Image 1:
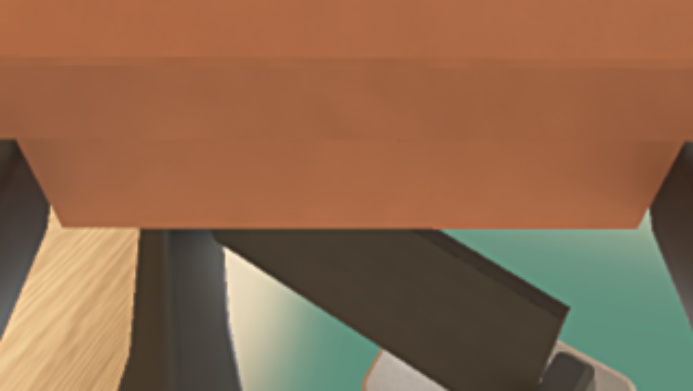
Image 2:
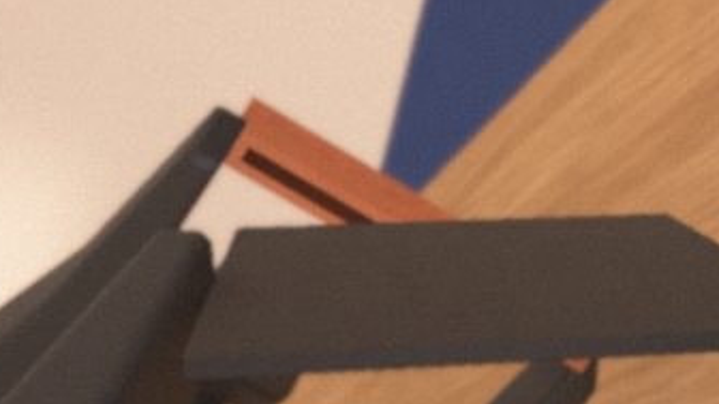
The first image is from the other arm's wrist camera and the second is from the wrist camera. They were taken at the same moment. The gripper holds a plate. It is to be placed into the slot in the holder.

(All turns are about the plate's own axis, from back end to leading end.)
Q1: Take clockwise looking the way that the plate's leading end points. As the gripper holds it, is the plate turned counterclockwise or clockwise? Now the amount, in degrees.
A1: 0°
